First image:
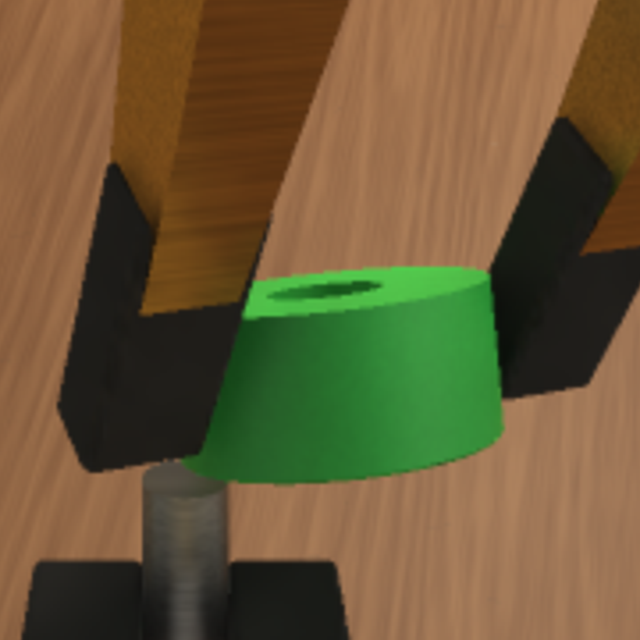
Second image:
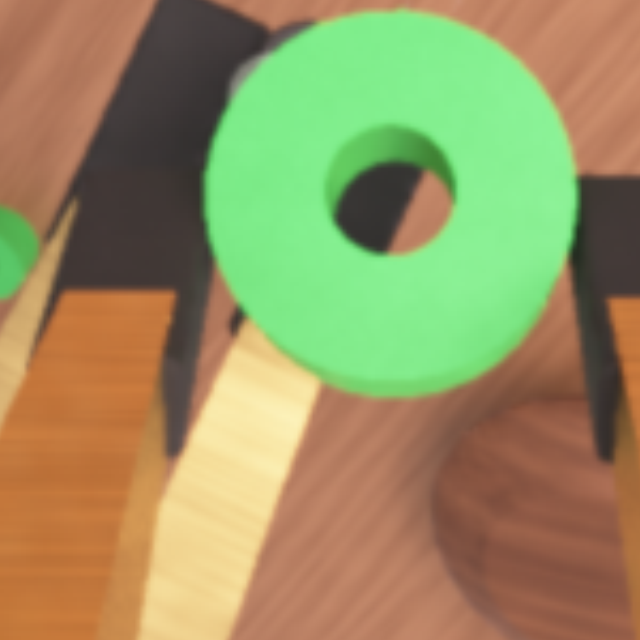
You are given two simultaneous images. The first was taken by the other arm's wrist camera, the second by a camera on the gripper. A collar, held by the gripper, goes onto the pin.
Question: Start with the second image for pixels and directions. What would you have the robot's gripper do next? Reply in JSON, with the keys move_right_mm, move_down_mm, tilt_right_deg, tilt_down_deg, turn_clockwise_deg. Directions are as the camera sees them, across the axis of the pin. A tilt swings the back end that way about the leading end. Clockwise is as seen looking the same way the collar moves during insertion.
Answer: {"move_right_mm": -9.5, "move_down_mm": -8.9, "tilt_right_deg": 0, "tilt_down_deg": 15, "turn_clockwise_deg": 0}
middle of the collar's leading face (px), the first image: (340, 444)
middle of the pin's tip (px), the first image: (185, 478)
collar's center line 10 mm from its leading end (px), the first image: (327, 320)
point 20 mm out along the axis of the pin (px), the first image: (185, 249)
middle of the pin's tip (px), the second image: (274, 99)
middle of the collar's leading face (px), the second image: (394, 221)
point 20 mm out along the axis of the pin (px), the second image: (252, 107)
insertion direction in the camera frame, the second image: [0.02, 0.12, 0.99]
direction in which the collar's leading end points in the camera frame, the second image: [0.02, 0.37, 0.93]
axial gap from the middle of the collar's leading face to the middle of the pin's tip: 5.1 mm
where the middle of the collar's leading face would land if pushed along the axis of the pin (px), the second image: (395, 215)
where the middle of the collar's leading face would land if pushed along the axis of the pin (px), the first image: (338, 501)
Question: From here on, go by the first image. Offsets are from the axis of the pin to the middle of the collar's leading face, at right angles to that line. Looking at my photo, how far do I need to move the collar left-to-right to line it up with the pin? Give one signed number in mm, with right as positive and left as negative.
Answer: -12.5 mm
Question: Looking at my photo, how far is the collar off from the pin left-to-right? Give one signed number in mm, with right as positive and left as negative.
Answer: +12.5 mm
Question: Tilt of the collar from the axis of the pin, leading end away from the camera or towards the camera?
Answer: towards
